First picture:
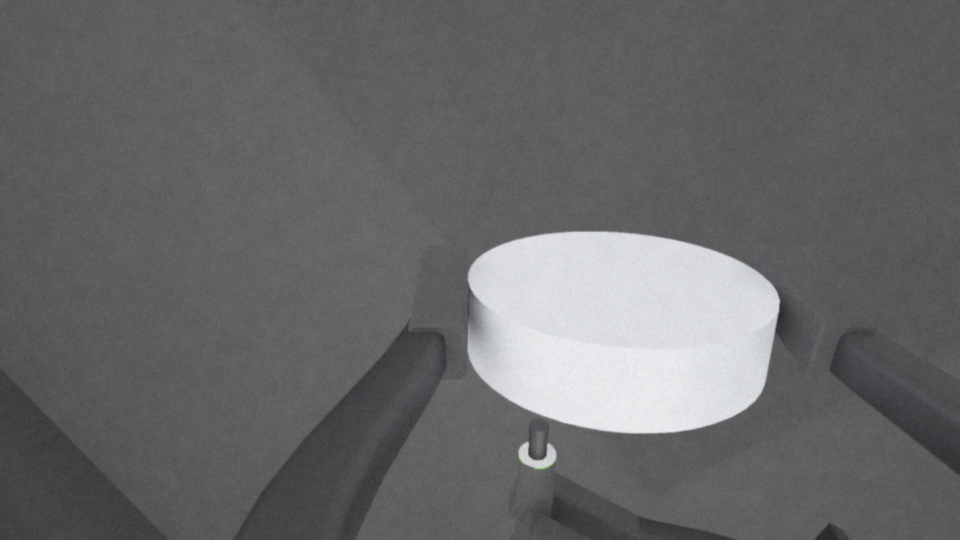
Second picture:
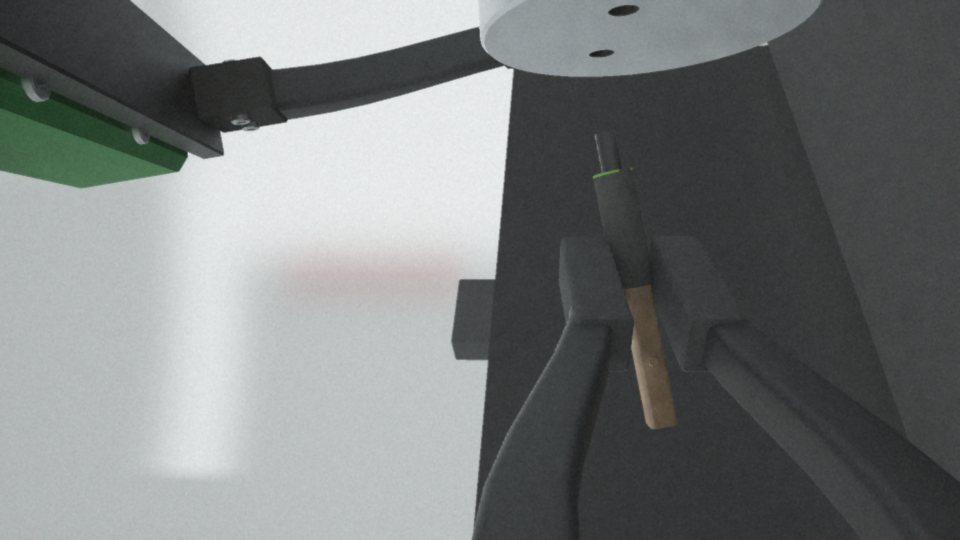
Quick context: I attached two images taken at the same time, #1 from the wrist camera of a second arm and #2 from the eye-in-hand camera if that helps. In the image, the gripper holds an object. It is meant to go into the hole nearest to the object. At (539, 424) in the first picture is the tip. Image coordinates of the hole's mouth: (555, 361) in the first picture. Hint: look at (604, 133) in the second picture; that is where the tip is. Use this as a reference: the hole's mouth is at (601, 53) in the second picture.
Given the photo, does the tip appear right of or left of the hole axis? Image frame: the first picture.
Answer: Left
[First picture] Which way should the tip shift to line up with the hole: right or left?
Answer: Right
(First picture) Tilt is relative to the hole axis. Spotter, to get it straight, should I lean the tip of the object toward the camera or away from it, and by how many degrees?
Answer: Away from the camera, 8°
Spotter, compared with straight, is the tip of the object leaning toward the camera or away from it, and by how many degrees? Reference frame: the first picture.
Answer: Toward the camera, 8°
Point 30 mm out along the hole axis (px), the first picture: (548, 484)
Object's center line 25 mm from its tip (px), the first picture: (533, 508)
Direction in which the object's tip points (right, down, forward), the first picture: [0.00, -0.87, -0.49]
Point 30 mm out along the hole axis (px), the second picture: (609, 205)
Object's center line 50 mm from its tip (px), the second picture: (652, 374)
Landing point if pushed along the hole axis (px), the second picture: (600, 57)
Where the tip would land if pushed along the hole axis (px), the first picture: (542, 360)
